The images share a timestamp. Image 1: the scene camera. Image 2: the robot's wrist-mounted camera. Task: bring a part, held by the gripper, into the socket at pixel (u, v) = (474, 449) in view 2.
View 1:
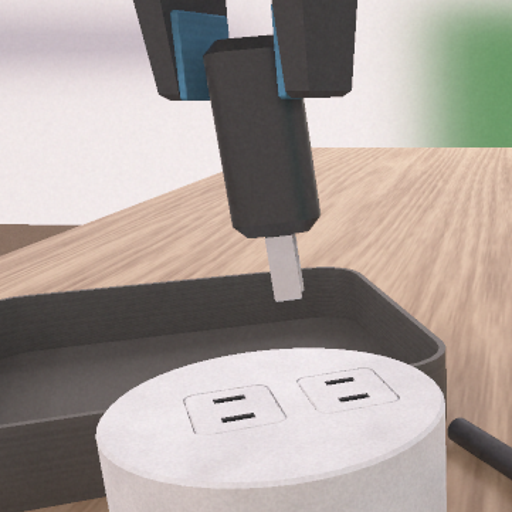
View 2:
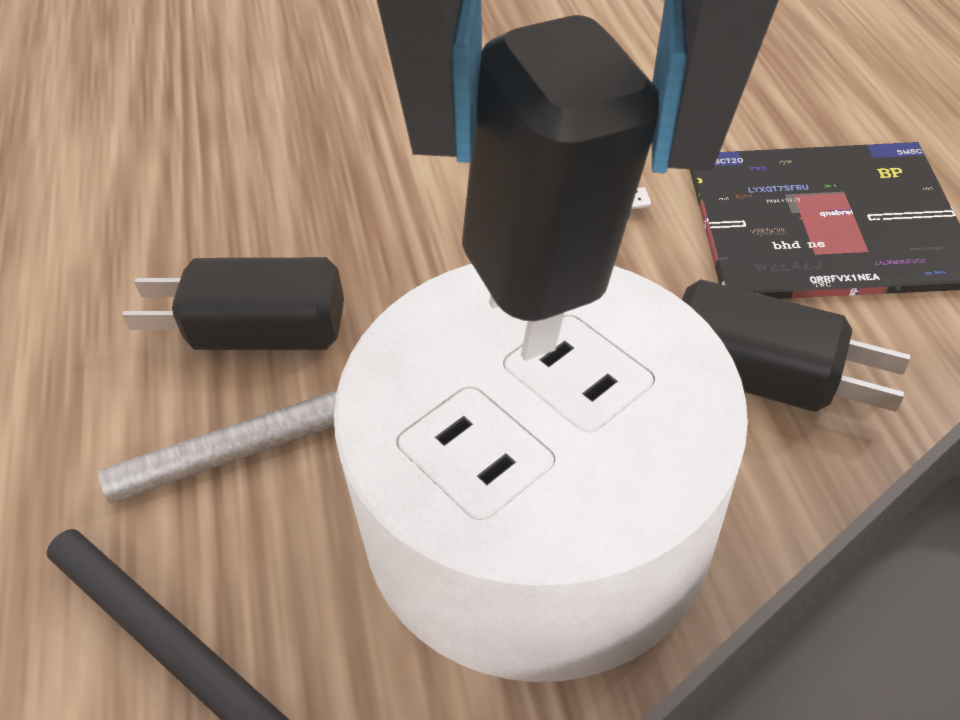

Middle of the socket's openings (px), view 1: (346, 389)
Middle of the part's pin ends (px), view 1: (290, 296)
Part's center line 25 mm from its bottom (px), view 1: (273, 192)
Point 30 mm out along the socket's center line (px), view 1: (339, 278)
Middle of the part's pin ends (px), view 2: (521, 327)
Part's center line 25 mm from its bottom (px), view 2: (539, 233)
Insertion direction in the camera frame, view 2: [0.04, 0.64, 0.77]
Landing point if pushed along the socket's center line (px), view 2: (522, 415)
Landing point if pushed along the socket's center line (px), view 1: (298, 396)
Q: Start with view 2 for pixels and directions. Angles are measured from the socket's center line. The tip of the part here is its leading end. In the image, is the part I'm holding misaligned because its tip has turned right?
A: No
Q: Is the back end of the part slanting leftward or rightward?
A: It slants rightward.
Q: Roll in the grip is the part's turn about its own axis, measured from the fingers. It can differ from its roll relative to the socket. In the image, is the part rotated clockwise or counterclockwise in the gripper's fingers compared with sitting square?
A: counterclockwise
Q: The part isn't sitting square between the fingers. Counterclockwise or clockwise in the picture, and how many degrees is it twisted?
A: Counterclockwise, 32°
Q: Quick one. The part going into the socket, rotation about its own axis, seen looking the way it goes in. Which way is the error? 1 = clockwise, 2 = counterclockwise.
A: 1
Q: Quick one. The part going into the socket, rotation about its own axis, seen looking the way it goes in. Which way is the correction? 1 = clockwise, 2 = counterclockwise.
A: 2
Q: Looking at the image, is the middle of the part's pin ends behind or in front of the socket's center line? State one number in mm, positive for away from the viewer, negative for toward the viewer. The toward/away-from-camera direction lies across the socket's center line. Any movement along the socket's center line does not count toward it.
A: 7.9
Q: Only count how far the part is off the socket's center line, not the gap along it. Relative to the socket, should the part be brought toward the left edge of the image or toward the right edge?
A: It should be brought toward the left edge.
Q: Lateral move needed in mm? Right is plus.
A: -9.9 mm
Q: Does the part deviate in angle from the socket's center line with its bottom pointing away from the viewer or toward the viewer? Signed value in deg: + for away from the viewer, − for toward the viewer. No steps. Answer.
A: 4
